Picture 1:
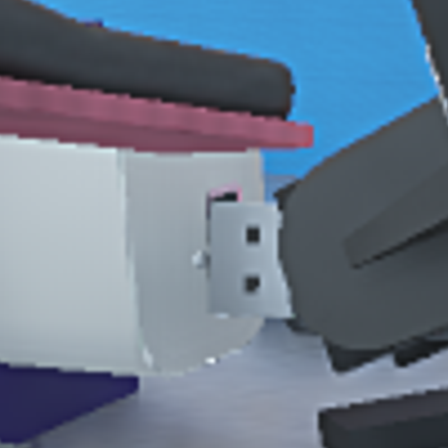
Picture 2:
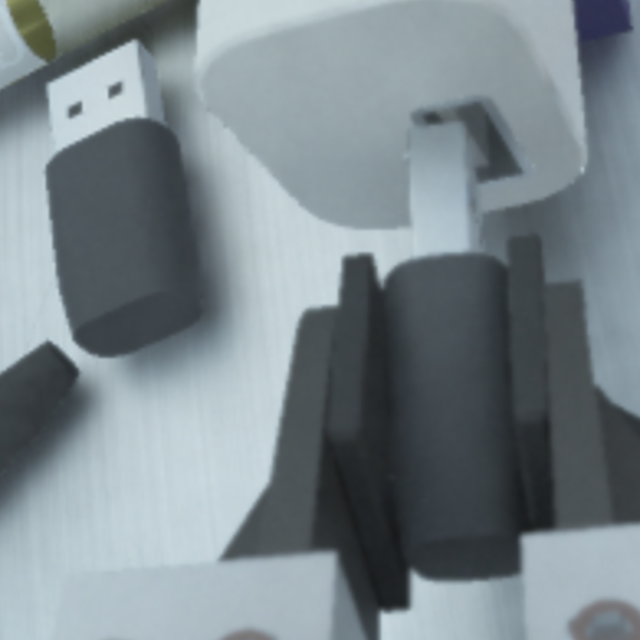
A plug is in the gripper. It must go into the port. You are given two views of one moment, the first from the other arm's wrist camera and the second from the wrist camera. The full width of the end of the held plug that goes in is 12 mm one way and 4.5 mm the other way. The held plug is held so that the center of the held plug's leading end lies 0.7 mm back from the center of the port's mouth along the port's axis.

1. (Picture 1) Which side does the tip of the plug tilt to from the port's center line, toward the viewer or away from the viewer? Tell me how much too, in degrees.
0 deg

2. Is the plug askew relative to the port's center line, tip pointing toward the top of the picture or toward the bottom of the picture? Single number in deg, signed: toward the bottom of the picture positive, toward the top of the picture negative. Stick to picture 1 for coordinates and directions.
0

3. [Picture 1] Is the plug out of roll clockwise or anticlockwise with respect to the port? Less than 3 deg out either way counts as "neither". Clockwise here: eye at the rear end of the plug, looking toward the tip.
Clockwise

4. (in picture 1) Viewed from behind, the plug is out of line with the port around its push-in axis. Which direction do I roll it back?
Counterclockwise

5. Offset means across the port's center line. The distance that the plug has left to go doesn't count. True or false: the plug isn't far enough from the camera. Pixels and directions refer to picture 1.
True

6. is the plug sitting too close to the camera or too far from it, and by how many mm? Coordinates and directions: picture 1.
too close to the camera, 2.5 mm
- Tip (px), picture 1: [219, 257]
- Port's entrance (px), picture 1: [228, 249]
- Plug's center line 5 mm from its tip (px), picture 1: [258, 259]
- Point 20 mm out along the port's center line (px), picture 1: [385, 257]
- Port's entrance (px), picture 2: [474, 144]
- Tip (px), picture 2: [445, 160]
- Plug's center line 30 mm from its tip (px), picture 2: [466, 514]
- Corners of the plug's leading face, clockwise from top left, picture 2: [406, 125], [463, 119], [480, 193], [428, 198]
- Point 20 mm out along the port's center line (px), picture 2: [488, 372]
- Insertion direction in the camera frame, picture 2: [-0.08, -0.95, 0.29]
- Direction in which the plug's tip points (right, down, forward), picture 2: [-0.09, -0.95, 0.30]
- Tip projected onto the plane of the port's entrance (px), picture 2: [444, 153]
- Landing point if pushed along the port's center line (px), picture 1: [214, 257]
